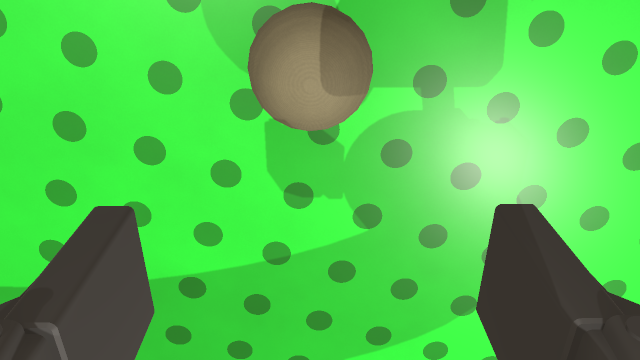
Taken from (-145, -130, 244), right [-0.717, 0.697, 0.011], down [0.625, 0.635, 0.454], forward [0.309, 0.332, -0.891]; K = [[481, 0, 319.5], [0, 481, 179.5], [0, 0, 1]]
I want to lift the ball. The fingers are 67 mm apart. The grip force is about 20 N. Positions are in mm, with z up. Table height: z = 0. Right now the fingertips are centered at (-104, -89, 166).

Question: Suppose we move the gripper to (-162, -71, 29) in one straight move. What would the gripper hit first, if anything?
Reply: The ball

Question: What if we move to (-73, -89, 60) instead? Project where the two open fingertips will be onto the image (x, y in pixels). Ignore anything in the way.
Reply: (180, 149) and (341, 149)

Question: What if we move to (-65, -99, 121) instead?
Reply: (85, 225) and (309, 223)

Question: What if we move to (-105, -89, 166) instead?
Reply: (149, 259) and (488, 257)

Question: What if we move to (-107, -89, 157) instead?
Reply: (166, 227) and (479, 225)

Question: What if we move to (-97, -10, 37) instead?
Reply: (347, 204) and (482, 204)
